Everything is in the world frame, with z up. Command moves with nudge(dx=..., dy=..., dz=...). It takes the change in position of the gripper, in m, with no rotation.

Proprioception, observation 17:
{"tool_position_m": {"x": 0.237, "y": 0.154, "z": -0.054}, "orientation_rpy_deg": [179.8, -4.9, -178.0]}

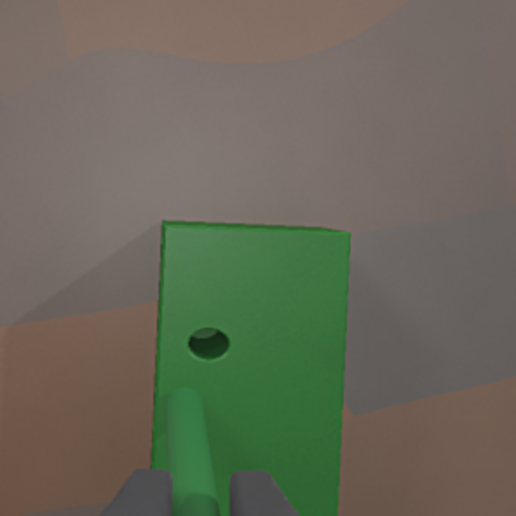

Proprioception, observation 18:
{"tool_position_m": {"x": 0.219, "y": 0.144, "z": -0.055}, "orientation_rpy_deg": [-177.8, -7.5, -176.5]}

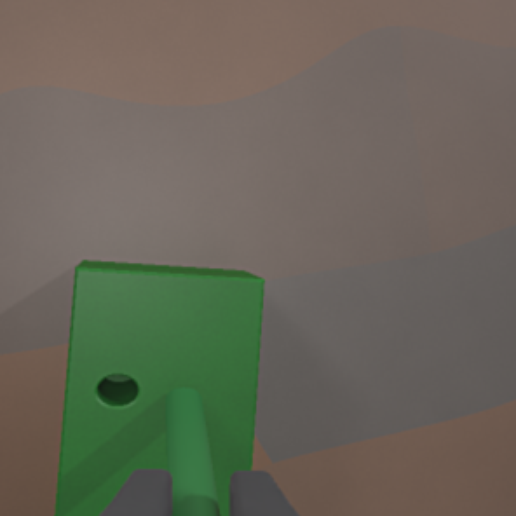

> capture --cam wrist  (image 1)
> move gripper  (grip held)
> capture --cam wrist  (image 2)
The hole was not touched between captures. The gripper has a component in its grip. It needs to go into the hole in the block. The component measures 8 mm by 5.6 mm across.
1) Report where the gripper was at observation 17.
{"x": 0.237, "y": 0.154, "z": -0.054}

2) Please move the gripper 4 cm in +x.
nudge(dx=0.040, dy=0.000, dz=0.000)
